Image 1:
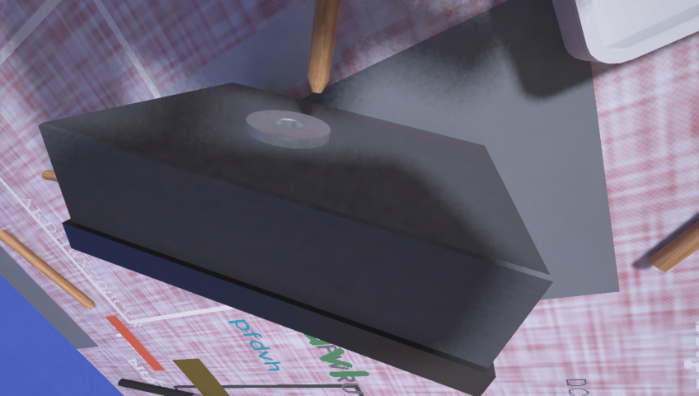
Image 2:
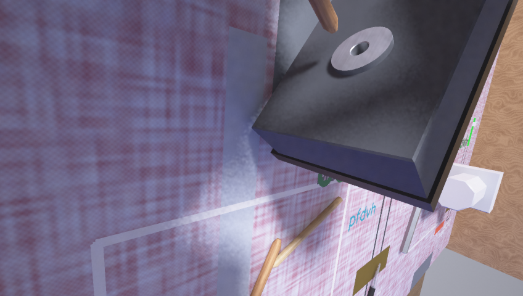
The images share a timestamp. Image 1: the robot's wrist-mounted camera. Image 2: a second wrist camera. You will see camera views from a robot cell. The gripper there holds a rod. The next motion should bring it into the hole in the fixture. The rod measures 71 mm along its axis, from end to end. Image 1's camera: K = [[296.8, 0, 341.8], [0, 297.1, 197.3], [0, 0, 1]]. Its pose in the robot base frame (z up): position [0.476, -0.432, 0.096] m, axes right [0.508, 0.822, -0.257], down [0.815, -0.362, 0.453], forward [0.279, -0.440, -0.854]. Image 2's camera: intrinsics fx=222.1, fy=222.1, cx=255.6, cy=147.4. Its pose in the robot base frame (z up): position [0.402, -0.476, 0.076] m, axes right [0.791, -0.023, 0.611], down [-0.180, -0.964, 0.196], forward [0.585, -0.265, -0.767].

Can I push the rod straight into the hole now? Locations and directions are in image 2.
No. Shift the rod 4.5 mm to the right and 6.9 mm nearer to the camera. Then guide it straight in.
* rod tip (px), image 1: (316, 91)
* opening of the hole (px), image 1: (289, 123)
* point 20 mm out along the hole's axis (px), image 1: (298, 18)
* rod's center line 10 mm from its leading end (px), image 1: (322, 43)
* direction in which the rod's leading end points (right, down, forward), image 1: [-0.17, 0.86, 0.49]
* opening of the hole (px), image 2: (359, 48)
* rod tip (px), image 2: (334, 30)
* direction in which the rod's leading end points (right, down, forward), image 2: [0.62, 0.51, 0.60]
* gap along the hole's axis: 6.2 mm
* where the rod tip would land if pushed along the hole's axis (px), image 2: (341, 45)
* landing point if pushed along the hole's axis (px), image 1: (313, 118)

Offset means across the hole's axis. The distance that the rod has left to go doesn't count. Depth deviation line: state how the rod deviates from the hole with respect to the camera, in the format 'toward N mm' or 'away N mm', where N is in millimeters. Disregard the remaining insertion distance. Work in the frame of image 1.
away 6.3 mm

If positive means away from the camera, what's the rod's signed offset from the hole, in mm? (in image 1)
+6.3 mm
